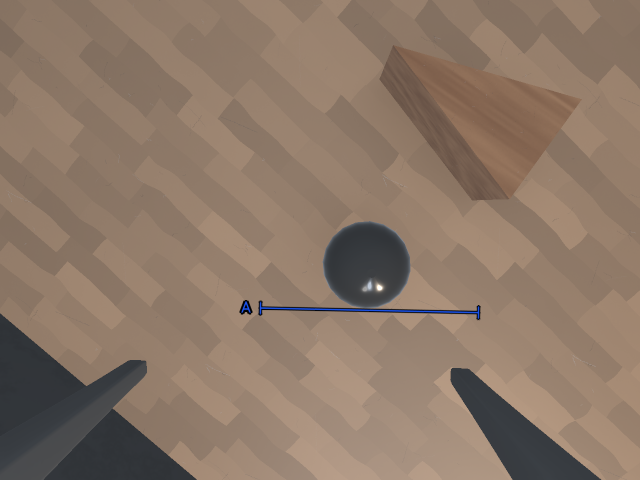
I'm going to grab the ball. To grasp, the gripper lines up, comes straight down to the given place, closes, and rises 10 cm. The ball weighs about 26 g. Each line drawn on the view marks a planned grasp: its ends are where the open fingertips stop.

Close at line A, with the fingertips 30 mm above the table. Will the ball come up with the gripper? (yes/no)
no
